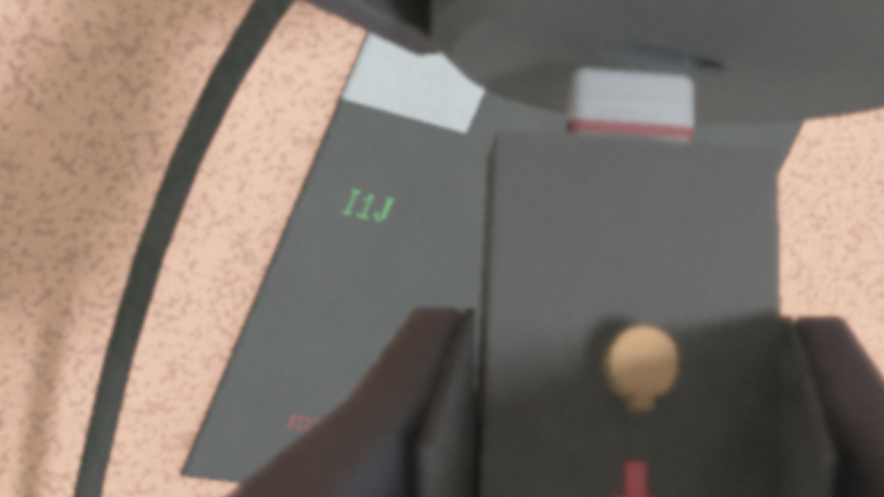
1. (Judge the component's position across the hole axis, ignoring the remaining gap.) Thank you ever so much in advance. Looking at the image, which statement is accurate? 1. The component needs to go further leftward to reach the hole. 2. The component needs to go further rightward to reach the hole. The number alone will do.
2
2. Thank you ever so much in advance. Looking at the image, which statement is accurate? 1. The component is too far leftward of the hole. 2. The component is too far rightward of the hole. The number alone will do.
1
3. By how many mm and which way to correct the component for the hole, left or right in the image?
2.7 mm right
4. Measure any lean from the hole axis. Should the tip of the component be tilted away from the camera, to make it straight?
No
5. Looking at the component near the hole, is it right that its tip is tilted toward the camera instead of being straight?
No
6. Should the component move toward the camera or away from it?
away
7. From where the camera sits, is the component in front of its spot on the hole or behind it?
in front
